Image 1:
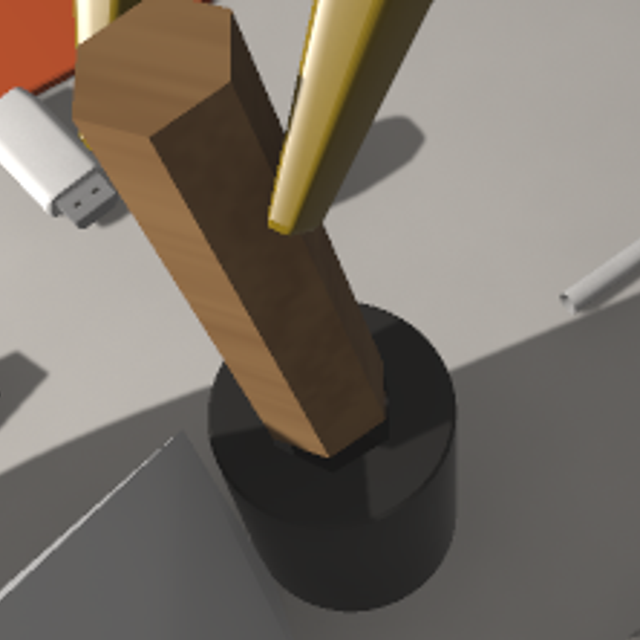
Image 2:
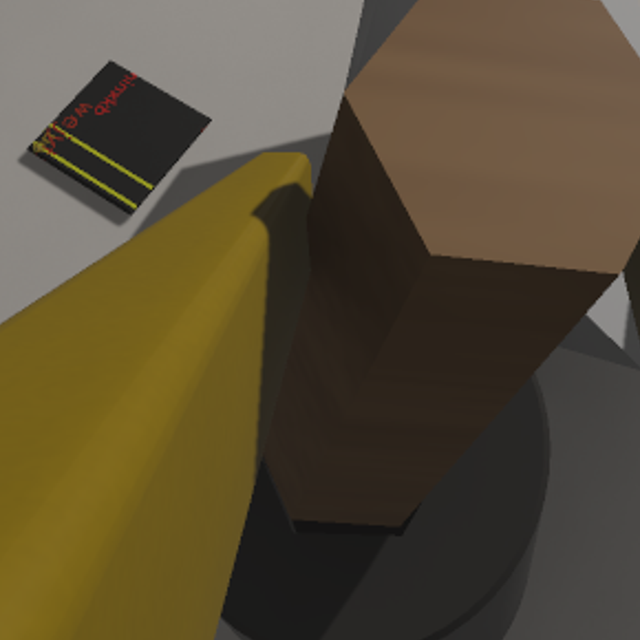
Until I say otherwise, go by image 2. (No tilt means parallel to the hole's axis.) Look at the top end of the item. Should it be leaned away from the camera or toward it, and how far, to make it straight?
Away from the camera, 5 degrees
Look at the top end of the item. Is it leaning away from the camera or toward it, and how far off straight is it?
Toward the camera, 5 degrees
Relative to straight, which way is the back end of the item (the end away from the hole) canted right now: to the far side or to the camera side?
Camera side
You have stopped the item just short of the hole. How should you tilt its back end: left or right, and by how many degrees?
Left, 12°
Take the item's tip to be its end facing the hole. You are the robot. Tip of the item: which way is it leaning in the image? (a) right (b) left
b
